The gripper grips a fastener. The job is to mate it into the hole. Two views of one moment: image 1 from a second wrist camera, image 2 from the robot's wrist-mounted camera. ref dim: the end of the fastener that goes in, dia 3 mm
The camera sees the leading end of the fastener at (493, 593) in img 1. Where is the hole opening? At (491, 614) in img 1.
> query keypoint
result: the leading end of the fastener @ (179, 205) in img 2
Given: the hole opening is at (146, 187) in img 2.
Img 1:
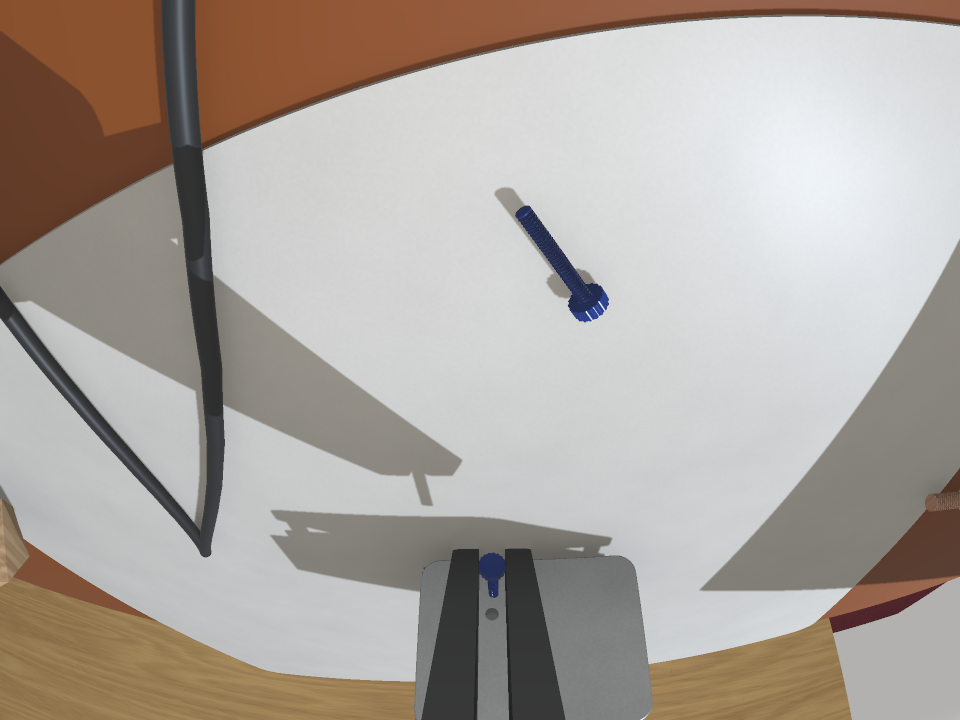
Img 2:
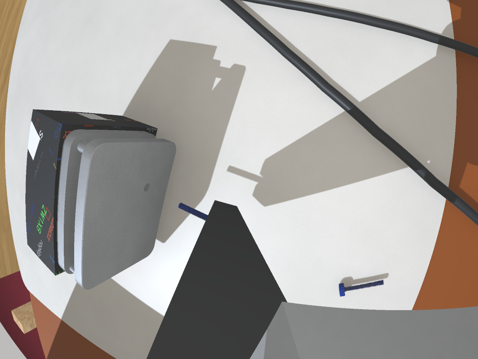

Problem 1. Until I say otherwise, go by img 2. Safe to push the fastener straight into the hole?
Yes. It's lined up and straight, so slide it straight in.
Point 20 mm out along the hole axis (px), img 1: (491, 595)
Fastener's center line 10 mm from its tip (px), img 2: (197, 213)
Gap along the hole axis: 21 mm
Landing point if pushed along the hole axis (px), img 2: (146, 188)
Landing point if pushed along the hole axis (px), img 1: (493, 613)
